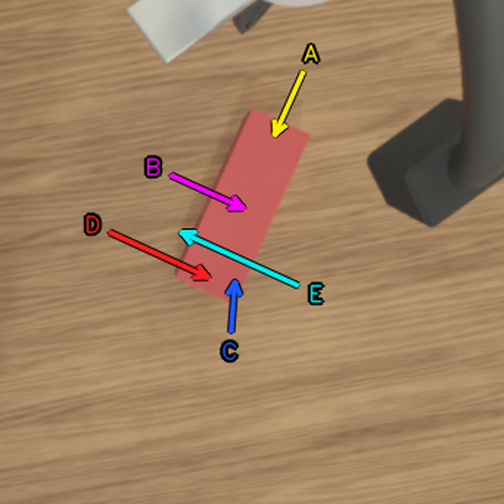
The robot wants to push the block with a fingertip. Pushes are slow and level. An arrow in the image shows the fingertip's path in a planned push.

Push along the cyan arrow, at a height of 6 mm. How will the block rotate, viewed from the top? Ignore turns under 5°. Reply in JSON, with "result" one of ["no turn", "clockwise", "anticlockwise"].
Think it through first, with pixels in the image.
The push goes from (297, 285) to (182, 232).
In the image, it goes mostly left.
The center of mass is at (239, 205).
The push's line passes below the center of mass.
Pushing left, below the center of mass, turns it clockwise.
Answer: {"result": "clockwise"}
